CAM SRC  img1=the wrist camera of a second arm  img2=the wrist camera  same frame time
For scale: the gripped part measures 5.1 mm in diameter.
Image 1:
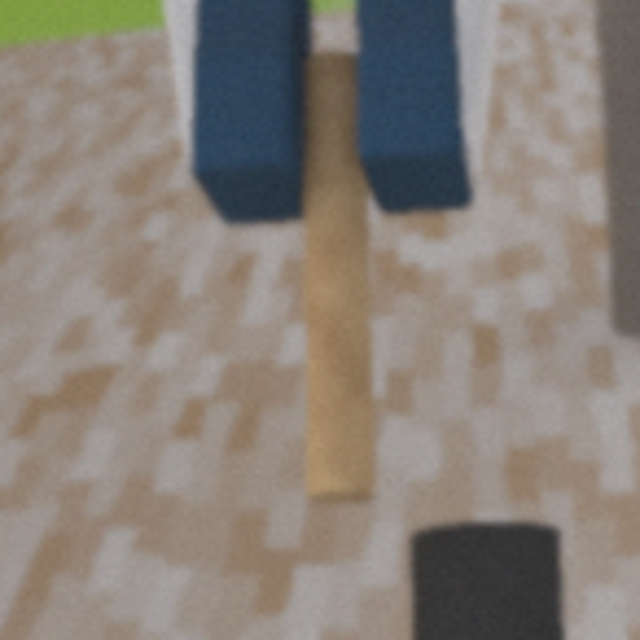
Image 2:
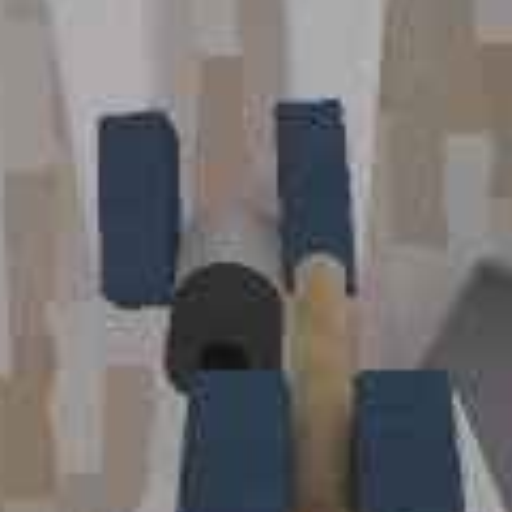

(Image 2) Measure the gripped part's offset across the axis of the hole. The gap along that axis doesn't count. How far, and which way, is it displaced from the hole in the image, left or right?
9 mm right
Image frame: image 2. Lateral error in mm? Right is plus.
9 mm
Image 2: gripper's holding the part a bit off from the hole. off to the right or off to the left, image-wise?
to the right
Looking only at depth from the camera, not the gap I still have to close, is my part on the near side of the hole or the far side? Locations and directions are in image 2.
It's on the near side.
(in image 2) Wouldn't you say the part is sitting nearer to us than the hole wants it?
Yes
